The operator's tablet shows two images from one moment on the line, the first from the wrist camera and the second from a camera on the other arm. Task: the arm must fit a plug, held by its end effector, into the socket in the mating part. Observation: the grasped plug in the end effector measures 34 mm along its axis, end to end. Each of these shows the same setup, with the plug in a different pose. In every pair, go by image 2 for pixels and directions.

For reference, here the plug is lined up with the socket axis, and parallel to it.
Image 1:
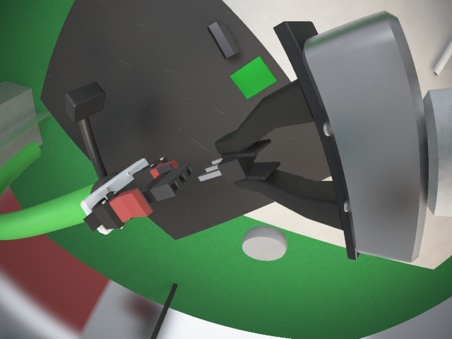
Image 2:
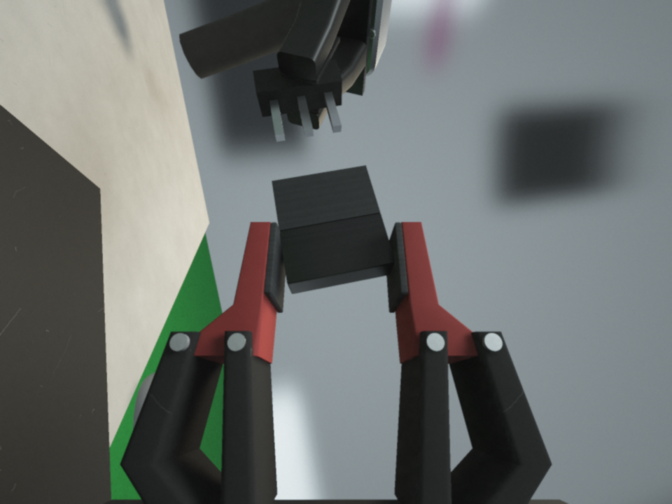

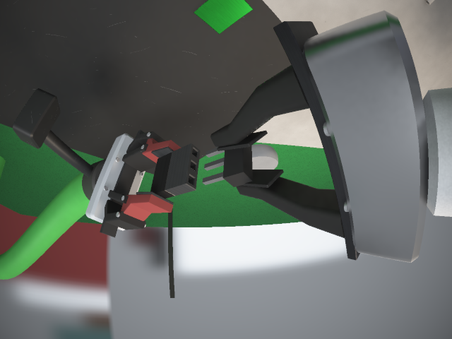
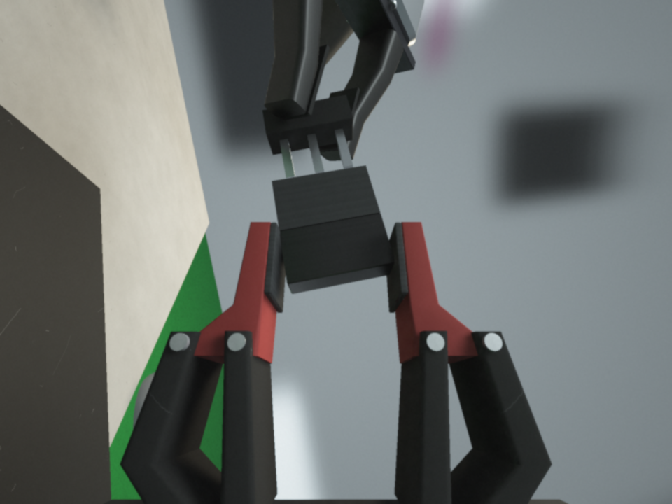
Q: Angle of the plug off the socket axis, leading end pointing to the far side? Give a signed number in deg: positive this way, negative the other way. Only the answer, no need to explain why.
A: 0
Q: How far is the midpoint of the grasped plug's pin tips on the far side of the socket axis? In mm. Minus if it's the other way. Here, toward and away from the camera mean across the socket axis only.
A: 5

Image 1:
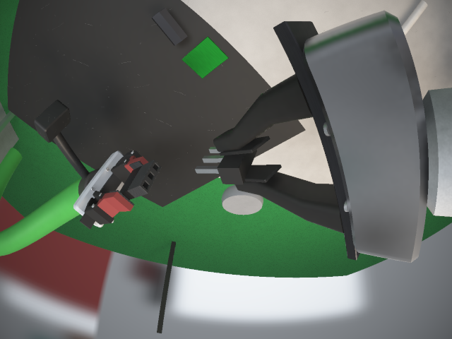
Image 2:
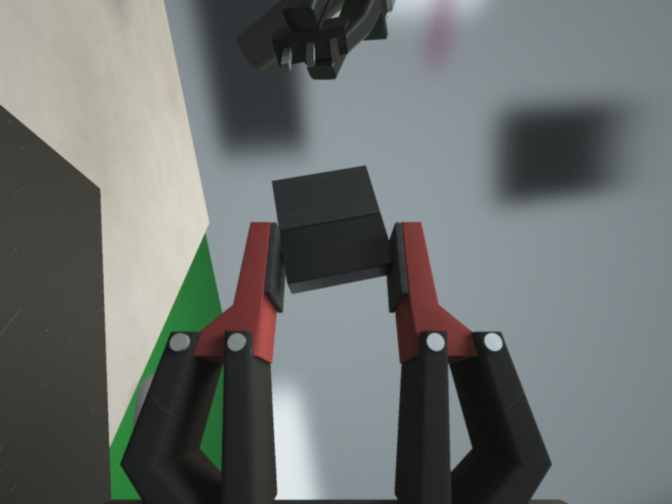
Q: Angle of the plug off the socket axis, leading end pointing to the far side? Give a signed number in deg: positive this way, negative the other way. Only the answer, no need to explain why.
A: -15

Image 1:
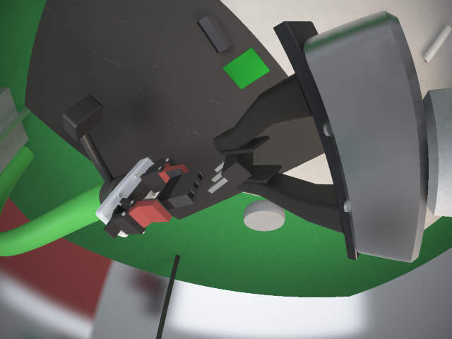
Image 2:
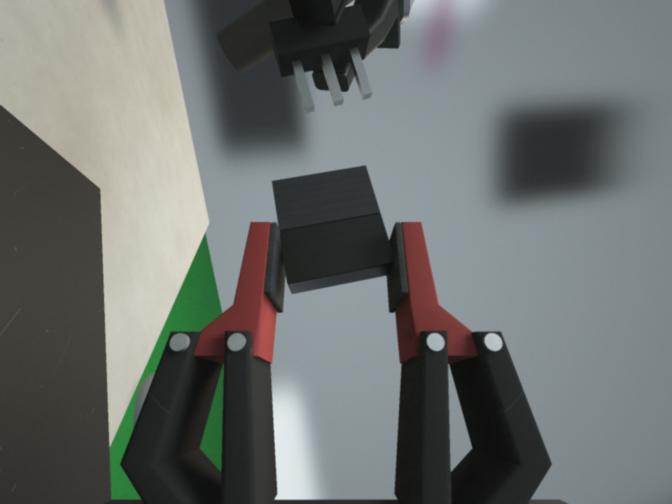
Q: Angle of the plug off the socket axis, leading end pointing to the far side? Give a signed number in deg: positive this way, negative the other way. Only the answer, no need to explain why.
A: 19
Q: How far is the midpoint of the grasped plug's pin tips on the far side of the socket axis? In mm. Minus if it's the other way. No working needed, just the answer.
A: -7

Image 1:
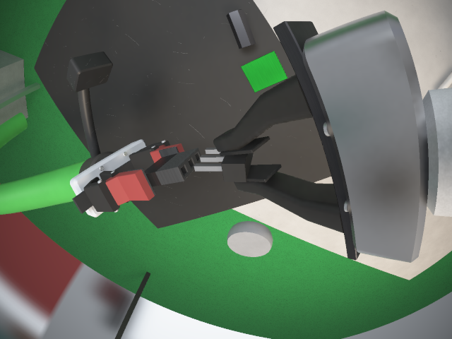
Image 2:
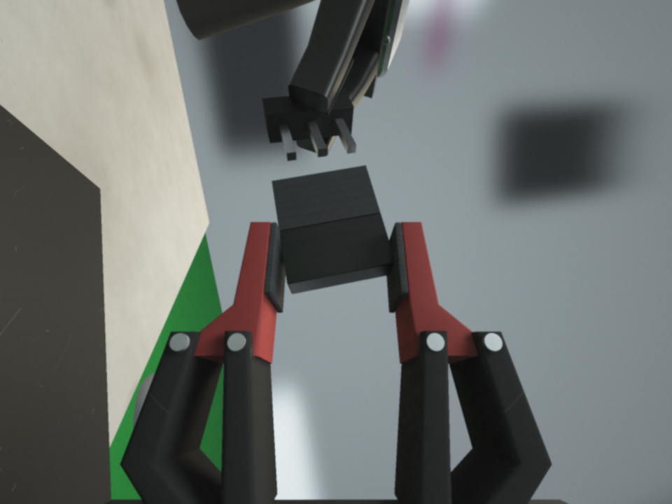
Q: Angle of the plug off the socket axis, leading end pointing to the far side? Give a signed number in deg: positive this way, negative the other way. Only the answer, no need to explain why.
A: -12
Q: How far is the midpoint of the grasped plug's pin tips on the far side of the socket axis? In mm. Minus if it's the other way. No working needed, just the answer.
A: -3
